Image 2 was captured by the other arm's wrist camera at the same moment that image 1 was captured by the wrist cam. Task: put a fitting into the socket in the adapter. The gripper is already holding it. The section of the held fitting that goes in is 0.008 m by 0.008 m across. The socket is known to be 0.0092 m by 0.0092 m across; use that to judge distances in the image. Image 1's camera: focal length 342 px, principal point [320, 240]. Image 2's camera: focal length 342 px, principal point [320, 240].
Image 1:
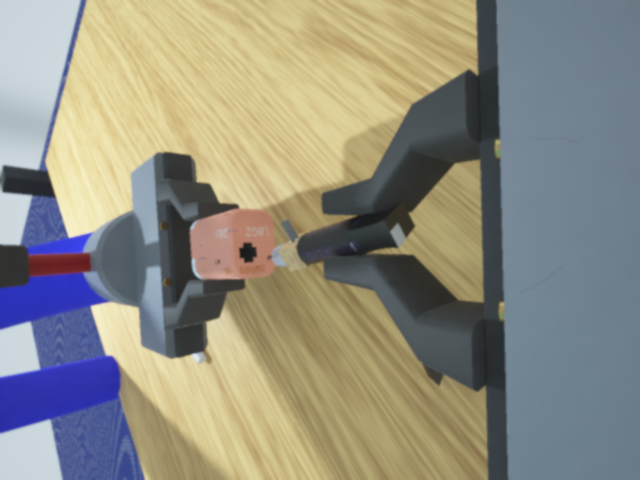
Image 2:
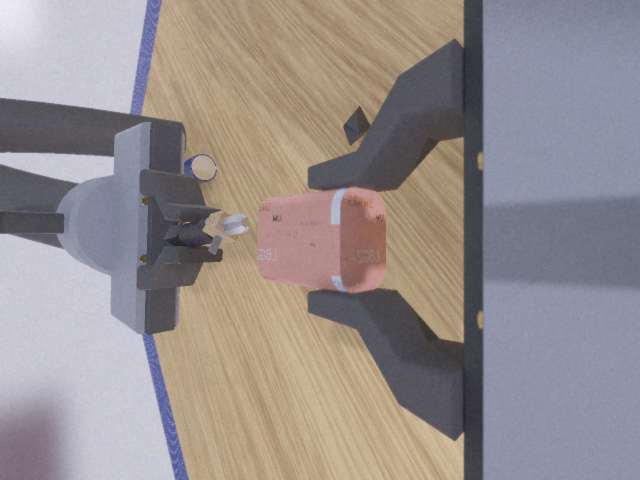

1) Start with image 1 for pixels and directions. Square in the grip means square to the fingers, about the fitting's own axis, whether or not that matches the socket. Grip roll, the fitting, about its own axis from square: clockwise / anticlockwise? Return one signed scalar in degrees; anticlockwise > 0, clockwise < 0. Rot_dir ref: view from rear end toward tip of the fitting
30

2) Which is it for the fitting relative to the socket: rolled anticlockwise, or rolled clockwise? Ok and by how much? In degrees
30° anticlockwise

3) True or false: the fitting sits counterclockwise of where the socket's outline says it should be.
True.

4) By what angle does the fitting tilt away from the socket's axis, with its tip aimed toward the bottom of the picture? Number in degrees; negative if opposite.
6
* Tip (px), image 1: [276, 257]
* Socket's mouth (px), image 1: [248, 252]
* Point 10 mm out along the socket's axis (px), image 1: [260, 251]
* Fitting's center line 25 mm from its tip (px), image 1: [315, 246]
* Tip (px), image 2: [245, 222]
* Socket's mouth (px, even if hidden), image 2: [273, 228]
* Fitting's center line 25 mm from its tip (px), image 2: [214, 229]
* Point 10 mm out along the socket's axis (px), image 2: [257, 229]
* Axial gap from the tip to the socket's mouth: 19.3 mm
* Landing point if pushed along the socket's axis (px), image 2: [275, 220]
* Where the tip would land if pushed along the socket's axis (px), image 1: [250, 259]

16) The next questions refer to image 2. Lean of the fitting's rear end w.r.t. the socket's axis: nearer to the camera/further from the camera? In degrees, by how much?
2° nearer

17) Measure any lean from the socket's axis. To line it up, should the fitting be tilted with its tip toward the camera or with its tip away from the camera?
Tilt it 2° with its tip toward the camera.
